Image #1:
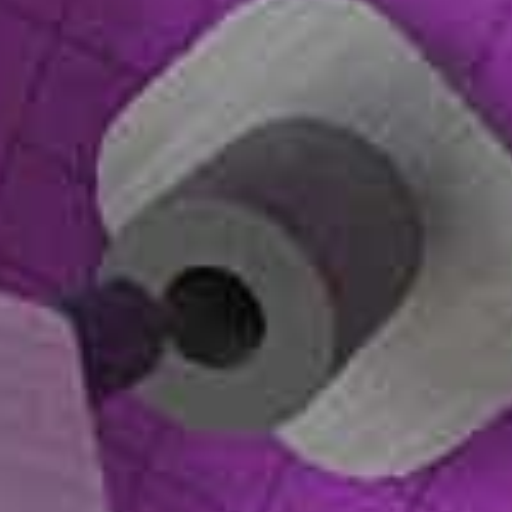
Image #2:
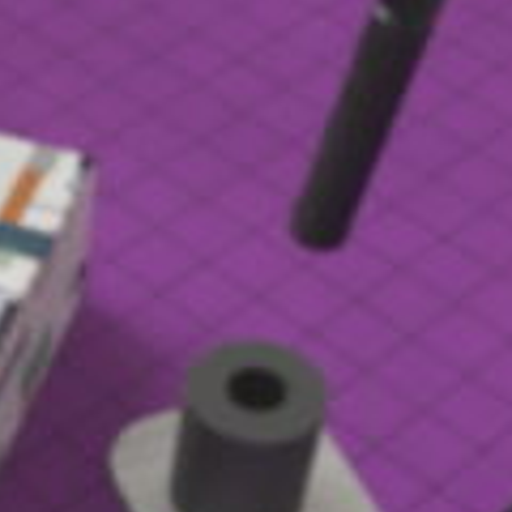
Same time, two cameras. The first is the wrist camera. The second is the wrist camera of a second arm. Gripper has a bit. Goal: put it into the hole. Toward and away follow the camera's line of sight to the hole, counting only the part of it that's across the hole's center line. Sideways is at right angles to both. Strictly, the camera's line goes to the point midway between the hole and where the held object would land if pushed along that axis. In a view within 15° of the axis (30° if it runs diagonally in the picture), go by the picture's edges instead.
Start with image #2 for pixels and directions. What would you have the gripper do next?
Tilt the bit's tail end 8.3° left and 11.2° toward the camera, pivoting on its leading end. Move the bit 3.4 mm left and 7.8 mm toward the camera. Then push it straight in.
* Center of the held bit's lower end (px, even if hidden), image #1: [118, 329]
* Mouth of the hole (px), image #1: [212, 318]
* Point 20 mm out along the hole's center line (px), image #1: [115, 407]
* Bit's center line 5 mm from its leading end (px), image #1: [98, 340]
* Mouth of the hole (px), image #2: [257, 389]
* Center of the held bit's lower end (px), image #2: [313, 239]
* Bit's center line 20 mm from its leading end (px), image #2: [364, 113]
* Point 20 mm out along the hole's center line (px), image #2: [277, 290]
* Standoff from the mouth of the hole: 23.7 mm
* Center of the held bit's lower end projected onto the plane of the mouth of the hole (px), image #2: [287, 358]
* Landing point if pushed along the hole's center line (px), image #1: [234, 229]
